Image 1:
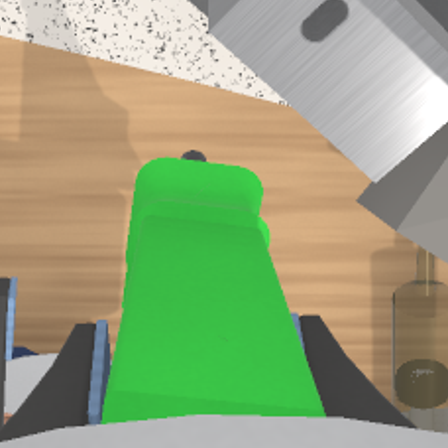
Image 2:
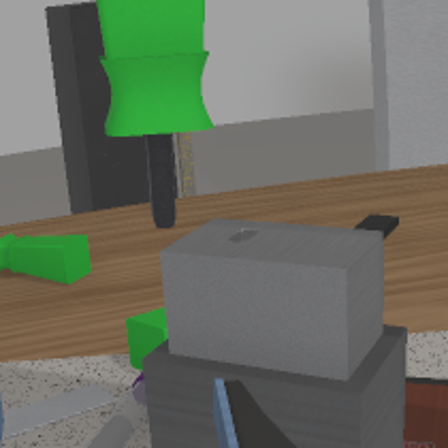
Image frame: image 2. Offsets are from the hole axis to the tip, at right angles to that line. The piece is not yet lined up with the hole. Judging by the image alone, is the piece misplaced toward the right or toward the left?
Toward the left
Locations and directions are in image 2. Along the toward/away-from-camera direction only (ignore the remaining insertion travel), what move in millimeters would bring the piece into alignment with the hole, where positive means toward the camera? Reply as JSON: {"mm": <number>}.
{"mm": -27}
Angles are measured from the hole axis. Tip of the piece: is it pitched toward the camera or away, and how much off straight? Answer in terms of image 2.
Toward, 1.5°
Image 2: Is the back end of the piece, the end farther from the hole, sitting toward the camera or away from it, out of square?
Away from it
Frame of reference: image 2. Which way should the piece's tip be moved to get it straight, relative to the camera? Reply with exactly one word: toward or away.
away
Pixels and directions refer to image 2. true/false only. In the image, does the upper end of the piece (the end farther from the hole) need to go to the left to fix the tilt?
true
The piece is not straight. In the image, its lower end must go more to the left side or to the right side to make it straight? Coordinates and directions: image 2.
right
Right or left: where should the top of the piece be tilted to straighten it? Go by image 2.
left
